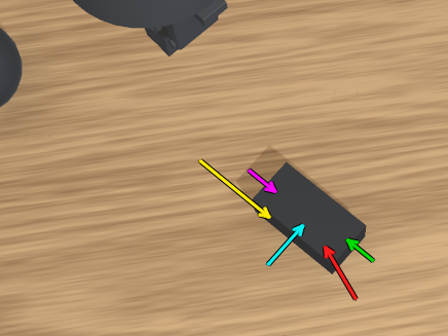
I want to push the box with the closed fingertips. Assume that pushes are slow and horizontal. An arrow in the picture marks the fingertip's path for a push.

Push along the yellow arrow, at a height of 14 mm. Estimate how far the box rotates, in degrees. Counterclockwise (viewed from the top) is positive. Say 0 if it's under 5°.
9
